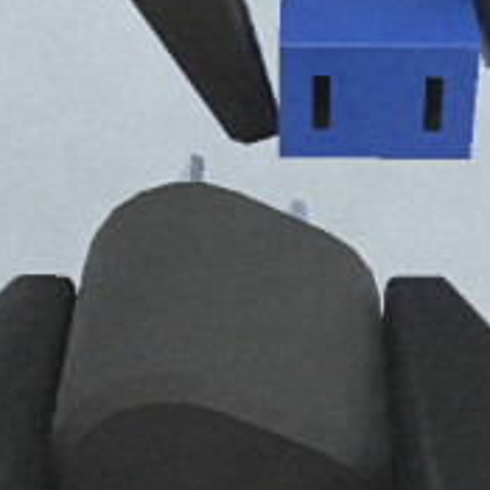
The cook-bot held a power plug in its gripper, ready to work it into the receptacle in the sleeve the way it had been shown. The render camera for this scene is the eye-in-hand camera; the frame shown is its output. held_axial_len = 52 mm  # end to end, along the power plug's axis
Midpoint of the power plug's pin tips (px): (237, 198)
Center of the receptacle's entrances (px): (377, 103)
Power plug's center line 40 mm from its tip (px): (225, 422)
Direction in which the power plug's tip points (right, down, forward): [0.02, -0.60, 0.80]
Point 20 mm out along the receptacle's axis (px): (383, 193)
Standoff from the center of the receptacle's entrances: 7.2 mm
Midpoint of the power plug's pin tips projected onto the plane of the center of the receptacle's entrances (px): (240, 167)
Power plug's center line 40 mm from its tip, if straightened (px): (218, 422)
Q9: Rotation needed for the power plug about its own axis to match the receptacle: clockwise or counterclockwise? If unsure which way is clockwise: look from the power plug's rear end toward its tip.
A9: Counterclockwise
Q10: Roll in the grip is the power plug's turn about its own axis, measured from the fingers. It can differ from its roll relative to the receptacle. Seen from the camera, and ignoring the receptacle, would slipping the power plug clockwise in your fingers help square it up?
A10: No
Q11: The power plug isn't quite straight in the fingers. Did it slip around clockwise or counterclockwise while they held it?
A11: It slipped around clockwise, 27 degrees.
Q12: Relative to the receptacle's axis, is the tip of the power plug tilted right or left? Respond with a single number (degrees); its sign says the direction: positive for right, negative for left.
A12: -1
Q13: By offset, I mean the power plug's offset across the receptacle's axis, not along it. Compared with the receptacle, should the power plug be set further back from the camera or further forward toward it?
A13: Further forward
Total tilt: 1 degree
